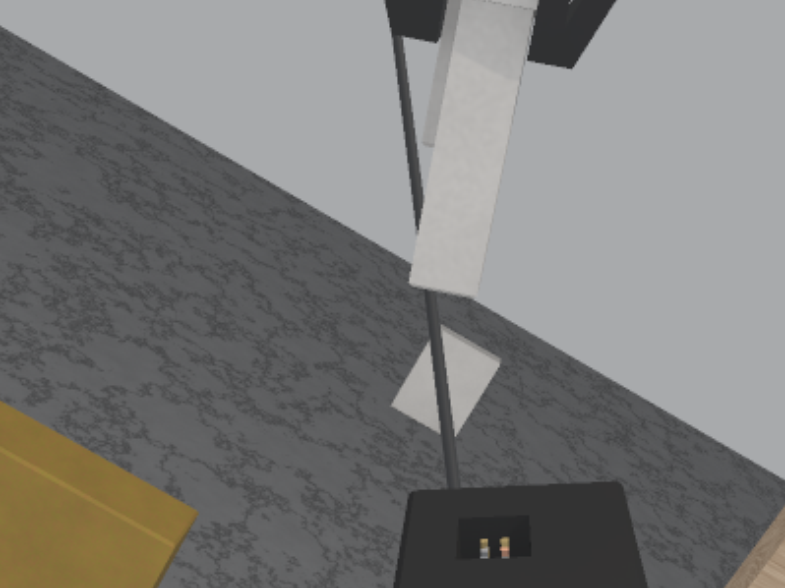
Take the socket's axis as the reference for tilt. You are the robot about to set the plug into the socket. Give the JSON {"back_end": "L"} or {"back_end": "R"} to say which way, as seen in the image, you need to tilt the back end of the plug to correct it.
{"back_end": "L"}
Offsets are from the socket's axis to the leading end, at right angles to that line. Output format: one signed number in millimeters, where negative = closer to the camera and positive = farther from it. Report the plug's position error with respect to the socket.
7.6
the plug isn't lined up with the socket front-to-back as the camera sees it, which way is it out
back, away from the camera
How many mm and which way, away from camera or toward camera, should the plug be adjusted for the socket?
7.6 mm toward the camera.
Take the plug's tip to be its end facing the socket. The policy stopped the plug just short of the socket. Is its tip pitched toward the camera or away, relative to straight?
Its tip is pitched toward the camera.
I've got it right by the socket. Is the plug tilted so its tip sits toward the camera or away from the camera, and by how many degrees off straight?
Tip toward the camera, 5.5°
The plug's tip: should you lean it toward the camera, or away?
away
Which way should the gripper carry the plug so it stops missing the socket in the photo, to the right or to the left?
It should carry it to the right.
